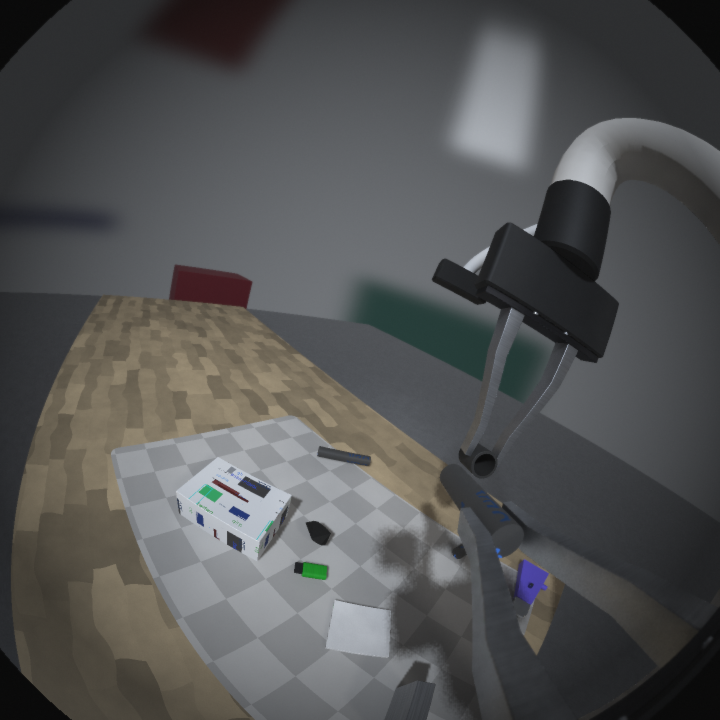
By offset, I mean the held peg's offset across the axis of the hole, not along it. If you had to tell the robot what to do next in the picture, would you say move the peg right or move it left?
I'd say move it right.

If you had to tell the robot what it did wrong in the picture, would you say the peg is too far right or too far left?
I'd say it's too far left.

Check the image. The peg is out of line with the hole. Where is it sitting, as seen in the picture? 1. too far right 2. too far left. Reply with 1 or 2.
2

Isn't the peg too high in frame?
No

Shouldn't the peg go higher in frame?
Yes

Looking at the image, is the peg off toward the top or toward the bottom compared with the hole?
It's off toward the bottom of the image.
